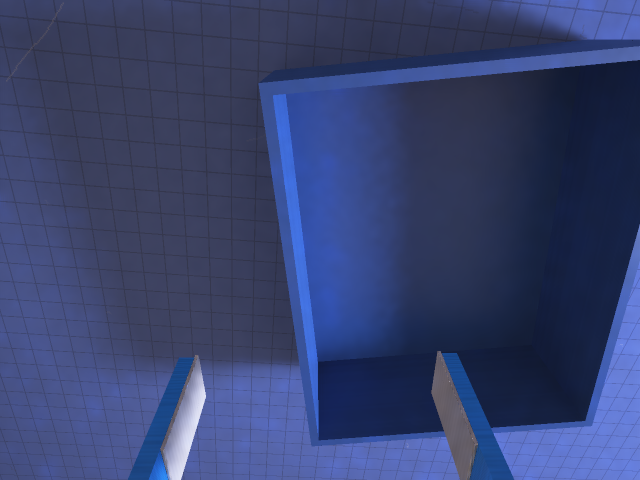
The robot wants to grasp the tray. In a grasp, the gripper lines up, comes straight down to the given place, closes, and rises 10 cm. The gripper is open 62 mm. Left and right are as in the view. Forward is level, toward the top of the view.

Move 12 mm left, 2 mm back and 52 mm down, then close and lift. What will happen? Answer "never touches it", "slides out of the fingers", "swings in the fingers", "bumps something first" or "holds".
never touches it

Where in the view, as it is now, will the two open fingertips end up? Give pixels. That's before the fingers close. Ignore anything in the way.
(204, 279) and (367, 277)

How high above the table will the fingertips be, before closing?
61 mm
